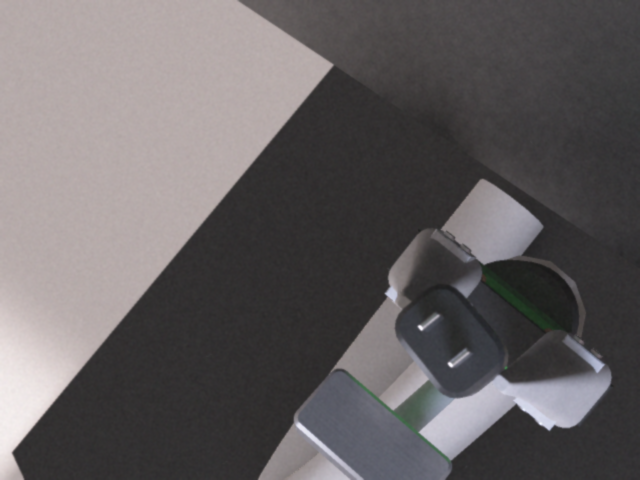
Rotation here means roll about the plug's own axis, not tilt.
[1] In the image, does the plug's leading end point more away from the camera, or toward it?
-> toward
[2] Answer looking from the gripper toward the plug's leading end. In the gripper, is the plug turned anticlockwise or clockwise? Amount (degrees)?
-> anticlockwise, 11°
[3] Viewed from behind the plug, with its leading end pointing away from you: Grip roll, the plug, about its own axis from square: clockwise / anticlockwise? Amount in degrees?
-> anticlockwise, 11°
